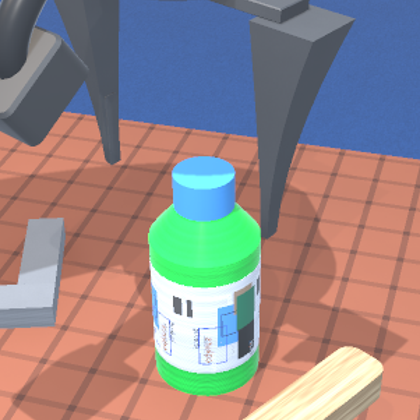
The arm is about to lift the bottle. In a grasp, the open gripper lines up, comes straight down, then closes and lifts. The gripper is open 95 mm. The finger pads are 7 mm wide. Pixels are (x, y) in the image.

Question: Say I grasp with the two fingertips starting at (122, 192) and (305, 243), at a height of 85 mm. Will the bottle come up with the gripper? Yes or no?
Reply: Yes
